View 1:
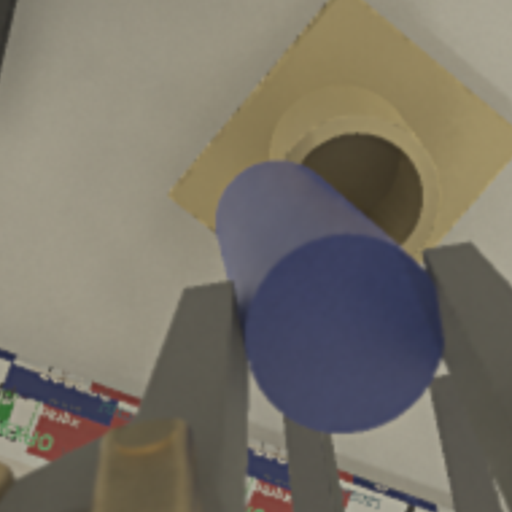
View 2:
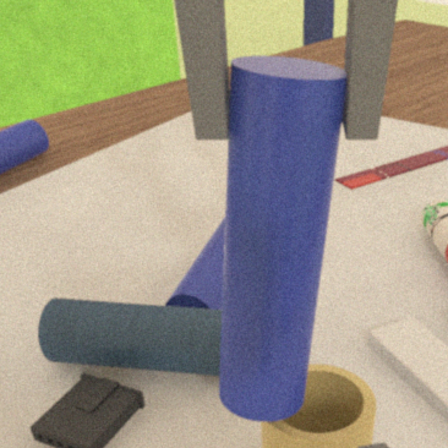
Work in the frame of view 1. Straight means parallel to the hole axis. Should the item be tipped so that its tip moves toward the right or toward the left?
Its tip should move toward the right.
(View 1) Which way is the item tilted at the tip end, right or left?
Left
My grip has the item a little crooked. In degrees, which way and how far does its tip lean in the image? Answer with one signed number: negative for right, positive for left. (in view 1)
4.7°
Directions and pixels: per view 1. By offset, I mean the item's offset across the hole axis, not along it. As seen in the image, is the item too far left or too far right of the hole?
Too far left
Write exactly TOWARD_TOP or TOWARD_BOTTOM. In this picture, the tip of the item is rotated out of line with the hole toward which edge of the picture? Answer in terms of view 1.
TOWARD_BOTTOM
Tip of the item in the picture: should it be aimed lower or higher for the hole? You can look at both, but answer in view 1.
higher
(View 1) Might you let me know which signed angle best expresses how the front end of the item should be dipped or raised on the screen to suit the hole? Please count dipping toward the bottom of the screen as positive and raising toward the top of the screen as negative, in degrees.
-5.7°
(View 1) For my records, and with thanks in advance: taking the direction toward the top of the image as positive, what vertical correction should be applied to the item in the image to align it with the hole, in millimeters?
+3.3 mm
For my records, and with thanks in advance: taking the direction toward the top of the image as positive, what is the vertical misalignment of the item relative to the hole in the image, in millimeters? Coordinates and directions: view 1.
-3.3 mm
